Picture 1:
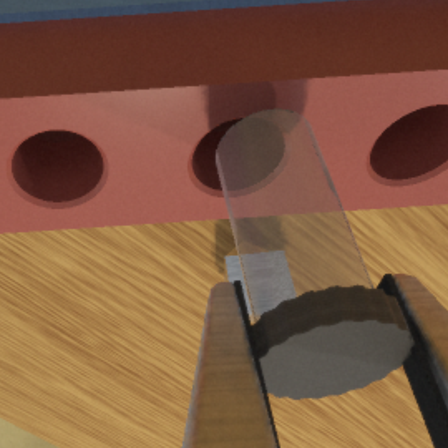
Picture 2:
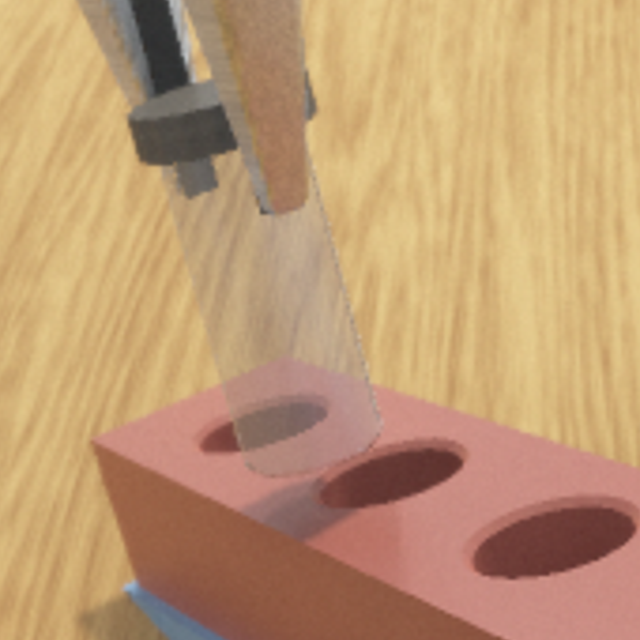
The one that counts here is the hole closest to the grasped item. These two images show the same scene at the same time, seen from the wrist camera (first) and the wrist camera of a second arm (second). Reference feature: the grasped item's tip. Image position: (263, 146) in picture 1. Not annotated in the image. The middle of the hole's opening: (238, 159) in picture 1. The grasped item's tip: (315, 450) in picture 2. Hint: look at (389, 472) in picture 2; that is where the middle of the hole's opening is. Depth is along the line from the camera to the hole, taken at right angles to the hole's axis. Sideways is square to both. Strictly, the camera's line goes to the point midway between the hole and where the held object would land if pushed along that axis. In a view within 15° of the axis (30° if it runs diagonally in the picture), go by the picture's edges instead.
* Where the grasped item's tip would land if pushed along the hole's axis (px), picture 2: (327, 493)
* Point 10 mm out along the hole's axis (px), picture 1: (247, 191)
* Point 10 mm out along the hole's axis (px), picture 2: (370, 406)
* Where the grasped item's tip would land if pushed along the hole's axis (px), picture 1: (256, 126)
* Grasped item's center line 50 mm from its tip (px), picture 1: (328, 358)
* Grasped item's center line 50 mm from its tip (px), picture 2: (217, 97)
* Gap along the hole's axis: 7 mm

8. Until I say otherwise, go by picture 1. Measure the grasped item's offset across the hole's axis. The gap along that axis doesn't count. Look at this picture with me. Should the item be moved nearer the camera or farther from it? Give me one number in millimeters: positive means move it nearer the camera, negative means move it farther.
-7 mm

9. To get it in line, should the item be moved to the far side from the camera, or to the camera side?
To the far side from the camera, 7 mm.

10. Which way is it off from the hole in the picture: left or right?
Right

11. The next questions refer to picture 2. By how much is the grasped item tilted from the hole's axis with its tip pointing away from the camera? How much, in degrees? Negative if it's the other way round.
0
